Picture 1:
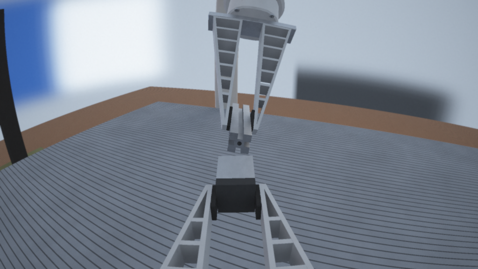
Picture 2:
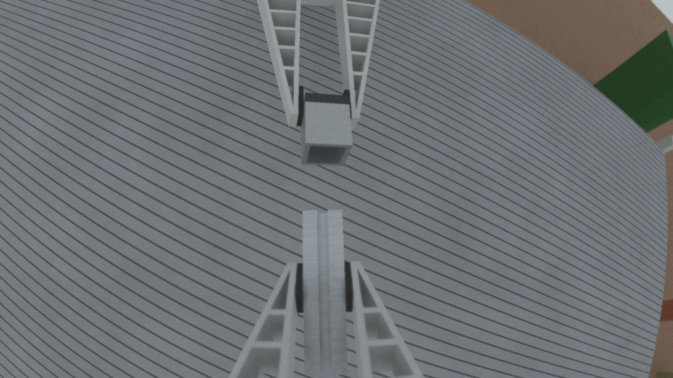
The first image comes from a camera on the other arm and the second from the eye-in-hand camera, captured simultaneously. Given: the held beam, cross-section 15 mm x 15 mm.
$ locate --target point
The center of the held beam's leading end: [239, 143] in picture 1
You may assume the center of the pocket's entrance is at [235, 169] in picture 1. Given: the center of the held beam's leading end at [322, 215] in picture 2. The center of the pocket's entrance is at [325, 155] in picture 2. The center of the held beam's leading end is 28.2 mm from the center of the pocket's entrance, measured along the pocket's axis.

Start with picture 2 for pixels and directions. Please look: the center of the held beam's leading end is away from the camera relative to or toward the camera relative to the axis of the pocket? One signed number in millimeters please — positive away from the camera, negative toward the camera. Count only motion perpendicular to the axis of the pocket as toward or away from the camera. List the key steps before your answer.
Picture 2: tip at [322, 215], pocket at [325, 155]
Picture 1: tip at [239, 143], pocket at [235, 169]
Let g be the gap along the axis, d the offset away from picture 2's camera, and s the offset to the right in picture 2
s ≈ -2.2 mm
In picture 2 it looks 24.0 mm out along the axis: 0.88 g + 0.47 d = 24.0
In picture 1 it looks 17.9 mm out along the axis: 0.59 g - 0.8 d + 0.13 s = 17.9
Solving: g = 28.3 mm, d = -1.9 mm
Final answer: -1.9

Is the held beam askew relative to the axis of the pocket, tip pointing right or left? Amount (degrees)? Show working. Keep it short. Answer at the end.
Tip at [322, 215]
50 mm back along its center line: [325, 343]
If it were straight, that would be at [328, 343]
The difference has a component of 3.0 px left
At about 2.71 px/mm, that's 3.0 / 2.71 = 1.1 mm
Its tail end leans asin(1.1 / 50) = 1° that way, so its tip points right
Final answer: right, 1°

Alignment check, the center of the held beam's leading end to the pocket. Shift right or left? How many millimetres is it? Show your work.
Tip at [322, 215], pocket at [325, 155]
Gap along the axis ≈ 28.2 mm
Pushed straight in, it lands at [320, 153]
Its miss has a component of 5.2 px left
Scale that way ≈ 2.32 px/mm
Offset = 5.2 / 2.32 = 2.2 mm
Final answer: right, 2.2 mm

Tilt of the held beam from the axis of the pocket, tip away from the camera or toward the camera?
toward

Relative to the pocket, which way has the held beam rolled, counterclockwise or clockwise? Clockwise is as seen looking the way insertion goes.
counterclockwise

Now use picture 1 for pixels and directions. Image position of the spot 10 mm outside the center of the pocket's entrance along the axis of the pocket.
[235, 160]

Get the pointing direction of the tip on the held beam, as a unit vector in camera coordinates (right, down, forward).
[0.00, 0.44, -0.90]

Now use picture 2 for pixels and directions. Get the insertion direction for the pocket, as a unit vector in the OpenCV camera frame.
[-0.05, -0.92, 0.38]

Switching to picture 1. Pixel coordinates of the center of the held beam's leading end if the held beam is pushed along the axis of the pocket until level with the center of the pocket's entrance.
[240, 167]

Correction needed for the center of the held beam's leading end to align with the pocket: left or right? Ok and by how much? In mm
left, 2.6 mm

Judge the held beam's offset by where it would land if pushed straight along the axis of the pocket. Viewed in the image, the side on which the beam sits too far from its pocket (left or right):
Right
